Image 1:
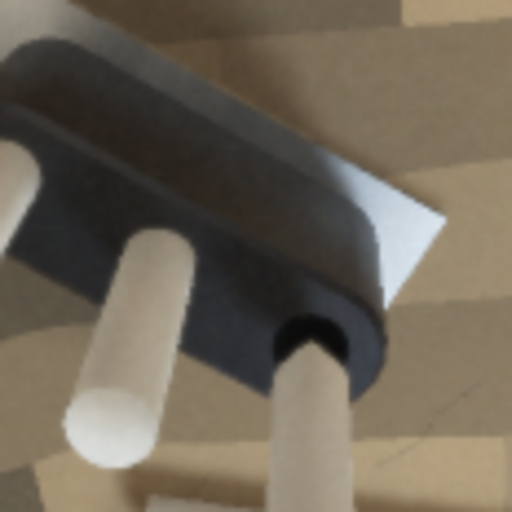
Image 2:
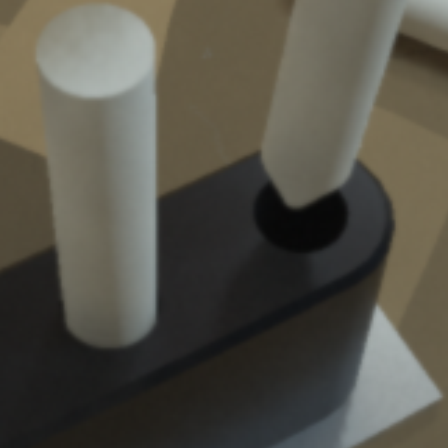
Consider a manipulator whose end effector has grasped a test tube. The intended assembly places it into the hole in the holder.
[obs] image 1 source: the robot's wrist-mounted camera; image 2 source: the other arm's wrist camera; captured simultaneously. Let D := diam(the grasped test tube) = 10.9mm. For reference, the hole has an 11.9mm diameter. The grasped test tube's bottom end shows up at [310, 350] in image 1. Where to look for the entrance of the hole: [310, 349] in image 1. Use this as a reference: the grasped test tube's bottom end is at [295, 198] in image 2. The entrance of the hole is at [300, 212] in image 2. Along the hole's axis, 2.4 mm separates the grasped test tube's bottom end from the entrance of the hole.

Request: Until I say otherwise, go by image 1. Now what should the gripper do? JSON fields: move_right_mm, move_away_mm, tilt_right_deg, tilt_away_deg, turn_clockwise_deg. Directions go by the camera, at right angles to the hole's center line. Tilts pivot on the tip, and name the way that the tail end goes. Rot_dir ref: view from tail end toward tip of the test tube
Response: {"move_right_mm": 0.0, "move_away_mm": 1.0, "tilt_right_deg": -1, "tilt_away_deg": -4, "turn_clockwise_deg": 0}
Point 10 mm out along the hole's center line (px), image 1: [310, 380]
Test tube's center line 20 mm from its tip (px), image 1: [310, 425]
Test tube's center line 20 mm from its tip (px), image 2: [321, 106]
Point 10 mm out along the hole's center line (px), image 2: [307, 167]
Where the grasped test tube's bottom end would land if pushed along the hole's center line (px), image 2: [293, 208]
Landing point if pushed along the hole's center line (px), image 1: [310, 343]

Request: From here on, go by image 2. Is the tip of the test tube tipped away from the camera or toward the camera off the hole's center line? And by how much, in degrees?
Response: 1 degree away
